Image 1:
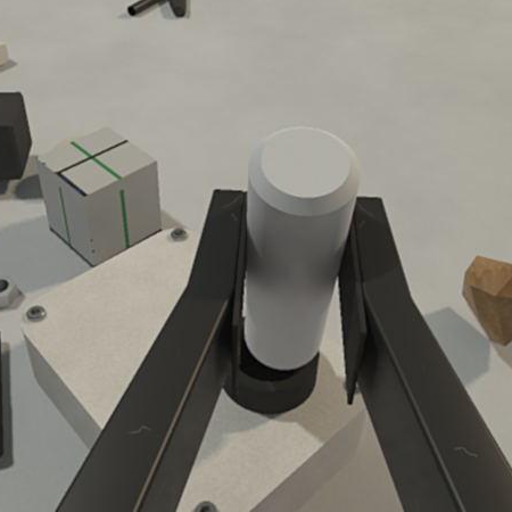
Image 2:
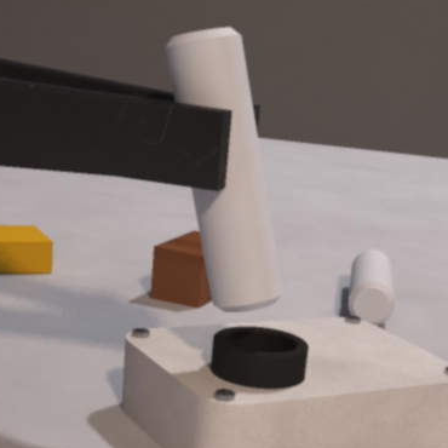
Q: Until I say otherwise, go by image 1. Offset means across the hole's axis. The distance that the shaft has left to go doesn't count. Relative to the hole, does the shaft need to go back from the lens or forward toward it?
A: Back from the lens, 3 mm.
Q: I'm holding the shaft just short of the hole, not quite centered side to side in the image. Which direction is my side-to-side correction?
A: Leftward.
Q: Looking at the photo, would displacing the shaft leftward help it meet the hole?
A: Yes
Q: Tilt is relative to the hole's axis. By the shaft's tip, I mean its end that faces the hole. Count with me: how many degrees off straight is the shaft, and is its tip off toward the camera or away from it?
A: 16 degrees, away from the camera.
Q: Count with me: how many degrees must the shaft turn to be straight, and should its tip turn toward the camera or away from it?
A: 16 degrees, toward the camera.
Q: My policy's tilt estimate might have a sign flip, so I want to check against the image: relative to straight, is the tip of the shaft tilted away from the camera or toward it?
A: The tip is tilted away from the camera.
